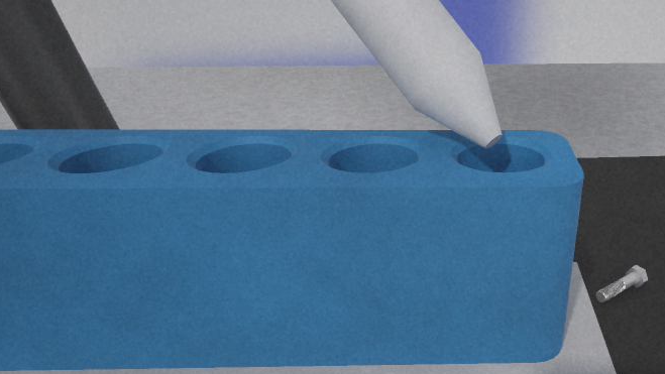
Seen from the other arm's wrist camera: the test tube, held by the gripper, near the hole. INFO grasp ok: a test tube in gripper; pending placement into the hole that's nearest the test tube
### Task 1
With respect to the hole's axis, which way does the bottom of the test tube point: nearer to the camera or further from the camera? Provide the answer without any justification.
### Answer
nearer
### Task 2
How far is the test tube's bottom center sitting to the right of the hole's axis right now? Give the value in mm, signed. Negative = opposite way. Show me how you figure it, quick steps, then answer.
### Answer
Bottom at (493, 141), hole at (501, 152)
Gap along the axis ≈ 3.9 mm
Pushed straight in, it lands at (493, 153)
Its miss has a component of 7.7 px to the left
Scale that way ≈ 3.13 px/mm
Offset = 7.7 / 3.13 = 2.5 mm
Final answer: -2.5
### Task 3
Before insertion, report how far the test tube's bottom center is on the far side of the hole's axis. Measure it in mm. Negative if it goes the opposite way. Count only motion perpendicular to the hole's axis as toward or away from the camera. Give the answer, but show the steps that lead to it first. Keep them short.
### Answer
Bottom at (493, 141), hole at (501, 152)
Gap along the axis ≈ 3.9 mm
Pushed straight in, it lands at (493, 153)
Its miss has a component of 0.8 px nearer to the camera
Scale that way ≈ 1.12 px/mm
Offset = 0.8 / 1.12 = 0.7 mm
Final answer: -0.7
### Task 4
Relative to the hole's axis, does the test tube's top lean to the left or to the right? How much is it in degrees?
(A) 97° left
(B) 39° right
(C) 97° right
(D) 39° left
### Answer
D
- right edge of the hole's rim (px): (545, 154)
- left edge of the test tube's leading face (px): (485, 148)
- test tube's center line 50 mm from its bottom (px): (398, 19)
